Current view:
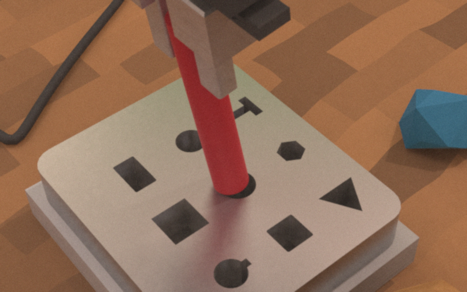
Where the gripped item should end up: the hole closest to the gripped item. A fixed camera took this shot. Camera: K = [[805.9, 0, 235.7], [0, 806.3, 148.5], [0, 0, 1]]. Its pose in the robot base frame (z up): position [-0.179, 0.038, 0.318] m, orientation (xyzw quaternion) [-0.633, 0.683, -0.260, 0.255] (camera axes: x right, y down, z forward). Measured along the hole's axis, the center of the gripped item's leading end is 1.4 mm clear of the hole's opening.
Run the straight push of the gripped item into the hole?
Not yet. Tilt the gripped item's tail end 9° right, pivoting on its tip. Move the gripped item 3.0 mm right and 1.2 mm to the near side. Then slide it straight in.
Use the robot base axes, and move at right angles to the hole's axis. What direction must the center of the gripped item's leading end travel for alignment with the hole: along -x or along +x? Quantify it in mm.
-x, 1.3 mm
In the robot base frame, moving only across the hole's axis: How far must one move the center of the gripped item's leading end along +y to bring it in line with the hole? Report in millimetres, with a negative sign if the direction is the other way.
-2.9
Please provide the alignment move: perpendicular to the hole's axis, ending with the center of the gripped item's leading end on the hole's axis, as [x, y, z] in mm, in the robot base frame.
[-1.3, -2.9, 0.0]
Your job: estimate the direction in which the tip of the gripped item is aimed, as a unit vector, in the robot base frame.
[-0.02, -0.15, -0.99]
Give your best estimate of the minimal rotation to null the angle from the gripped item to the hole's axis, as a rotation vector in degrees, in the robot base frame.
[9, -1, 0]
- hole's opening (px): (237, 184)
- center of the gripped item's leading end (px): (230, 180)
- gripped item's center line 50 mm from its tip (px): (209, 100)
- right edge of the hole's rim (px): (256, 183)
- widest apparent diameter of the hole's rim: 37 px
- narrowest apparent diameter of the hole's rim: 28 px
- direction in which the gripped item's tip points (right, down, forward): [0.17, 0.68, 0.72]
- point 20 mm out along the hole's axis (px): (236, 154)
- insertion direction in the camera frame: [0.02, 0.68, 0.73]
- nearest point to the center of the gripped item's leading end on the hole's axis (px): (237, 182)
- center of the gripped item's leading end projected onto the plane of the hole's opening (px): (231, 182)
